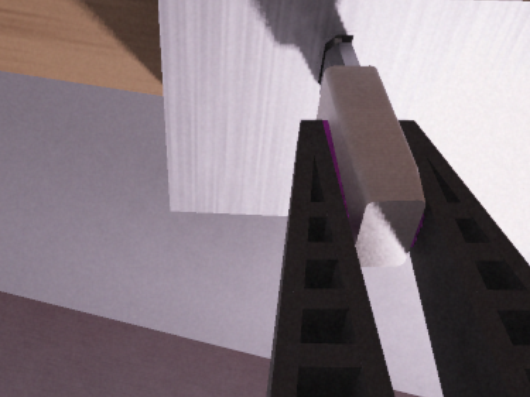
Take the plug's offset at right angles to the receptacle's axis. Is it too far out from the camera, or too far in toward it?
Too far out from the camera, 1 mm.
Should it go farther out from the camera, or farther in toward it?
Farther in toward the camera, 1 mm.
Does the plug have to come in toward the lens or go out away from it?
in
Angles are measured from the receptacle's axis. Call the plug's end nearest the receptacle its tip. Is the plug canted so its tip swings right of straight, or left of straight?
Left
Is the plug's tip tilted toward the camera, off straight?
No.
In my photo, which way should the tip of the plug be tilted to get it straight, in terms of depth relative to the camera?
Toward the camera
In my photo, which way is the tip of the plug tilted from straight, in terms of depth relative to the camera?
Away from the camera
